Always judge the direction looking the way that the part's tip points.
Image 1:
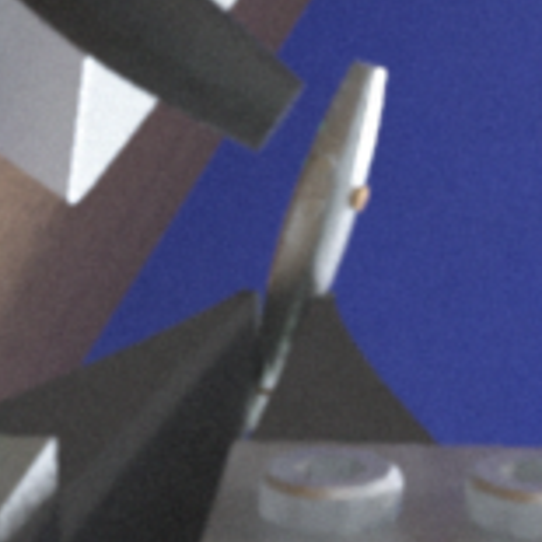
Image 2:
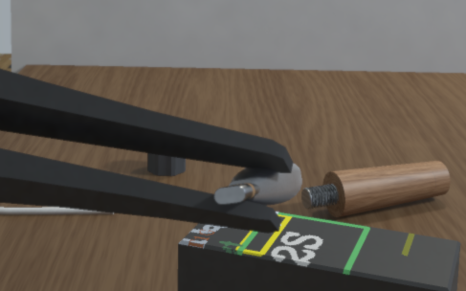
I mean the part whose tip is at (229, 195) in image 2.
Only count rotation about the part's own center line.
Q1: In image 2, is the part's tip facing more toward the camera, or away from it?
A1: toward
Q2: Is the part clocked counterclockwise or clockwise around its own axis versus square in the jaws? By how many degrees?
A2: clockwise, 17°
